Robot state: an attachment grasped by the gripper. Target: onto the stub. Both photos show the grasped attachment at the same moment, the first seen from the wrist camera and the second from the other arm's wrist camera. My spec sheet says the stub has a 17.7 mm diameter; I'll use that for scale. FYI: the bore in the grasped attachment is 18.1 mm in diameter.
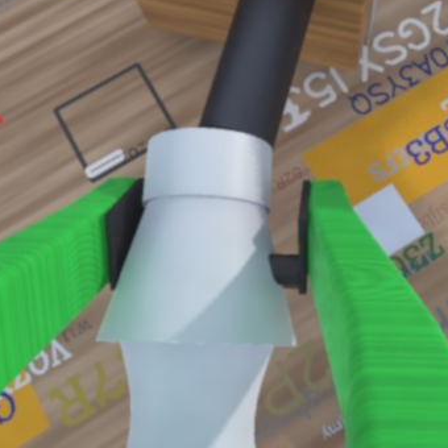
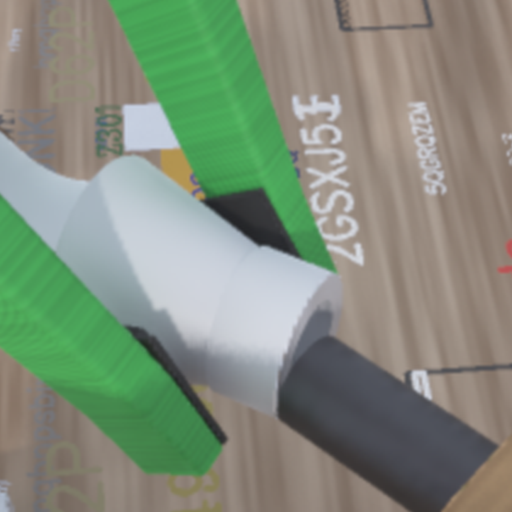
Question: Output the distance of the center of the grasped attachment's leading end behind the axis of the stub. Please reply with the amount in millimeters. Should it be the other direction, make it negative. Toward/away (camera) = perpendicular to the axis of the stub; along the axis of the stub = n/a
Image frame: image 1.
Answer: -1
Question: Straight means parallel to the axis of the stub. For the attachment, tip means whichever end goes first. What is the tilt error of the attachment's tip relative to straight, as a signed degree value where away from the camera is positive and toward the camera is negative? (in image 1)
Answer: +3°
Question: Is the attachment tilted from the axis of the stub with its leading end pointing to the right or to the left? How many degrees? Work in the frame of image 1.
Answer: 13 degrees left
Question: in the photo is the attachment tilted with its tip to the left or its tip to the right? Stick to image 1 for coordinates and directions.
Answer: left
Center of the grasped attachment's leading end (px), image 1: (210, 147)
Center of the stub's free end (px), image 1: (235, 140)
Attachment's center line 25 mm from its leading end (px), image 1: (203, 260)
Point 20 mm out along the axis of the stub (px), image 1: (209, 225)
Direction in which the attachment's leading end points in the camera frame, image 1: [0.02, -0.96, 0.30]
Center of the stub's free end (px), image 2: (308, 379)
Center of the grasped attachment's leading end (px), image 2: (310, 349)
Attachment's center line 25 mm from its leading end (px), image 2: (189, 299)
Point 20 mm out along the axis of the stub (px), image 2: (224, 323)
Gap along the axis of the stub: 3 mm
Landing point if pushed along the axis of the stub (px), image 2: (324, 358)
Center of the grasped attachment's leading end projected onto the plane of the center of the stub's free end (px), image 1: (215, 133)
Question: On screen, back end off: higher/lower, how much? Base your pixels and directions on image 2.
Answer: Lower, 11°
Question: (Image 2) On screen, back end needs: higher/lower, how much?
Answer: Higher, 11°
